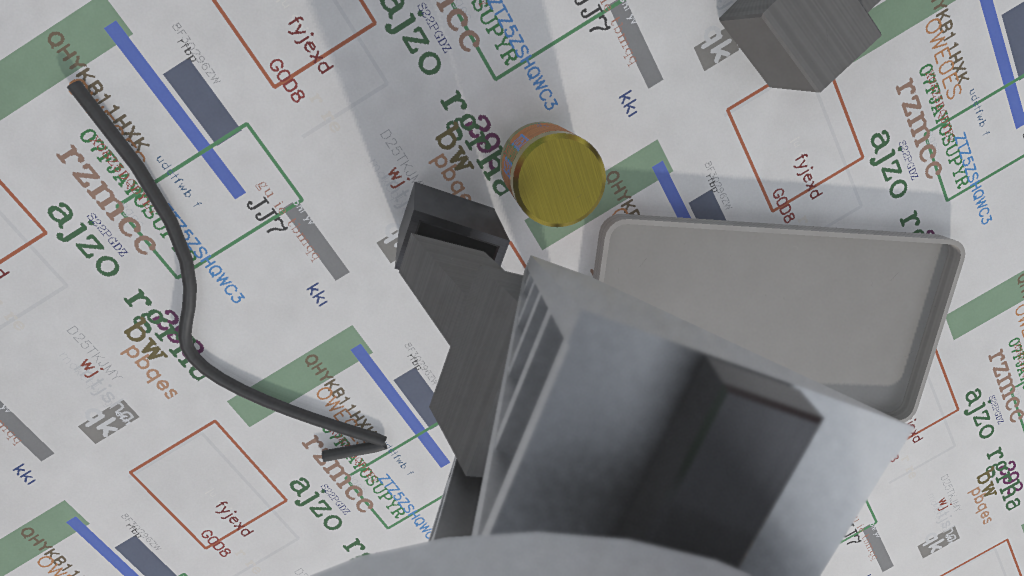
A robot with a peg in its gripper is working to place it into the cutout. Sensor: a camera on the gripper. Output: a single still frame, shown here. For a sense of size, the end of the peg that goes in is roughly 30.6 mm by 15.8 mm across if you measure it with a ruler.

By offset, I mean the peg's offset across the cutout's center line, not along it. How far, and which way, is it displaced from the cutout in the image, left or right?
4.4 mm left

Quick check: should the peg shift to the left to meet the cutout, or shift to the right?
It should shift to the right.

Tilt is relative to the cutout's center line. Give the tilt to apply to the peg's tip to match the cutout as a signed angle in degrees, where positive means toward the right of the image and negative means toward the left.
+14°

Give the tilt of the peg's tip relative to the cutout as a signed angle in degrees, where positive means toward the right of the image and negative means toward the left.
-14°

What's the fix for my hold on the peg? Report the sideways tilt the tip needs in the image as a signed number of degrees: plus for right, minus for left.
14°

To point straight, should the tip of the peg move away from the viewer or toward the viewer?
away

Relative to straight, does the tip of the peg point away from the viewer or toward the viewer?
toward

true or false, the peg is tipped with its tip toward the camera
true
